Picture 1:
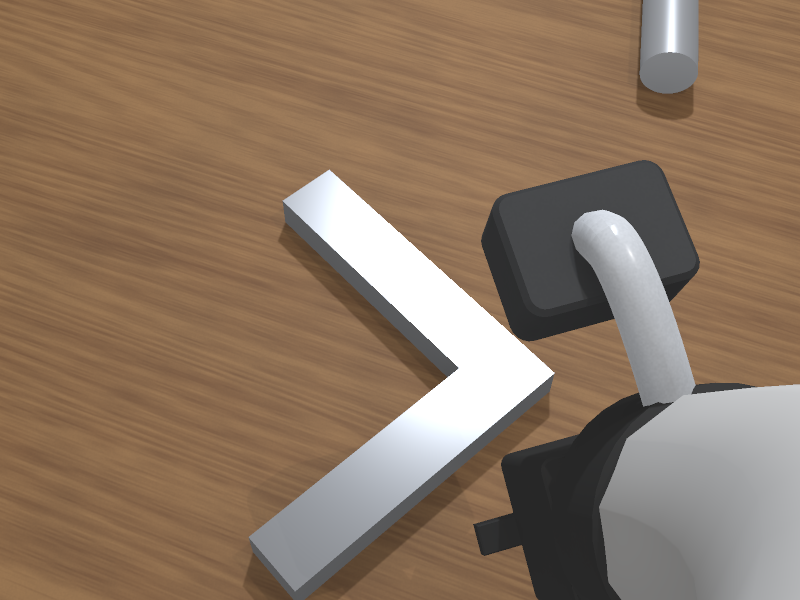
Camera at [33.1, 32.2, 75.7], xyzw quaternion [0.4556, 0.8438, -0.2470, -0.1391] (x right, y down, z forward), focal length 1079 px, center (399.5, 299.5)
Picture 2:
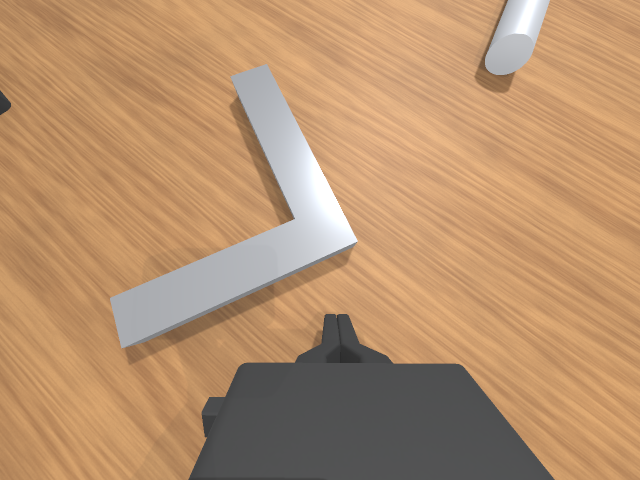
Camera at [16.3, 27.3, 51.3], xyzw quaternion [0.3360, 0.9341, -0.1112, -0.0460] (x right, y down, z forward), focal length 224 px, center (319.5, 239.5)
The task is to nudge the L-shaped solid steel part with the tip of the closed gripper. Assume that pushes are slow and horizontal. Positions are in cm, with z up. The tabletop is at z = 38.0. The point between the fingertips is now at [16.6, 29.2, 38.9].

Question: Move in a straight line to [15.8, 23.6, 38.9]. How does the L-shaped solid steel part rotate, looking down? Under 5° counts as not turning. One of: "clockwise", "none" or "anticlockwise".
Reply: none
